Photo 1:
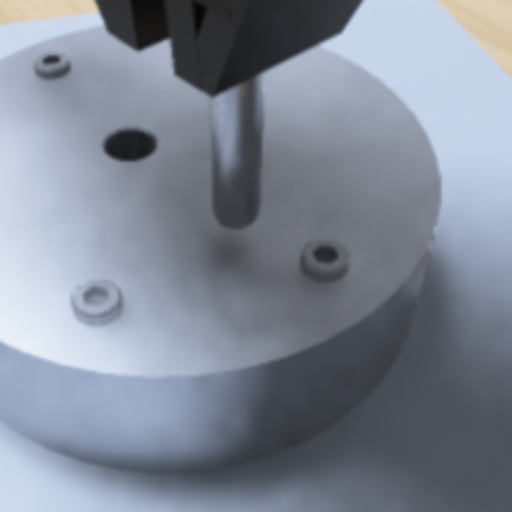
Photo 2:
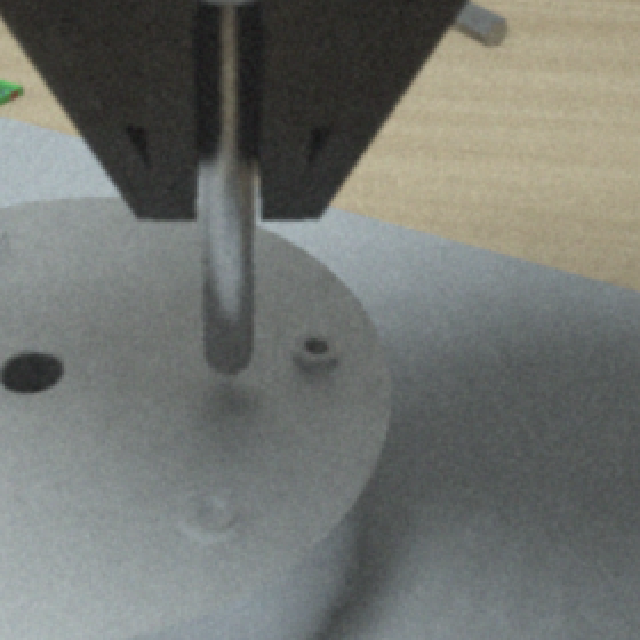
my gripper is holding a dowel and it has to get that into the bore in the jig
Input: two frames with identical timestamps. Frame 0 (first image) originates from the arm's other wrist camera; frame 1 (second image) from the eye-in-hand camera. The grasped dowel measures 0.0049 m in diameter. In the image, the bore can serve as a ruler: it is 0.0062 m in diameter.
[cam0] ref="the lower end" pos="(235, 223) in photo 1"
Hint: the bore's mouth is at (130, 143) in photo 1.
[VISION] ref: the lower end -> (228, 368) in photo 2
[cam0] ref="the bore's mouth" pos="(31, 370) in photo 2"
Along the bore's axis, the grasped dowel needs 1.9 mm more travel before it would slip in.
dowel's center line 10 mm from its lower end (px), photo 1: (236, 145)
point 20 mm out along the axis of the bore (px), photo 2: (7, 200)
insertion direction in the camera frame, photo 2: [-0.02, 0.82, 0.57]
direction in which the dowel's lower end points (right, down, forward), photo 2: [0.00, 0.82, 0.57]
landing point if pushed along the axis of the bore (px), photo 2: (228, 382)
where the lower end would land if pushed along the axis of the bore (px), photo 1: (235, 236)
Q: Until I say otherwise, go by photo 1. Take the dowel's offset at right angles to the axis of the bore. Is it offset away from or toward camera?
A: Toward
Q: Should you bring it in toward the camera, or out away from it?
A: Out away from it
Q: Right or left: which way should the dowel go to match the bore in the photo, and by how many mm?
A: Left, 11.4 mm
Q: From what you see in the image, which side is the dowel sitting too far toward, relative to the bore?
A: The right
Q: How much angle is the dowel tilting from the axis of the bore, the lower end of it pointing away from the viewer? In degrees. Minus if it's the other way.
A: -1.0
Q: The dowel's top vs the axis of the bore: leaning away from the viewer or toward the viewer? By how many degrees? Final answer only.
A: 1.0 degrees away
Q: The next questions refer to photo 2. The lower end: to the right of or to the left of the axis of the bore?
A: right
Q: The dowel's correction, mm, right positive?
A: -19.4 mm
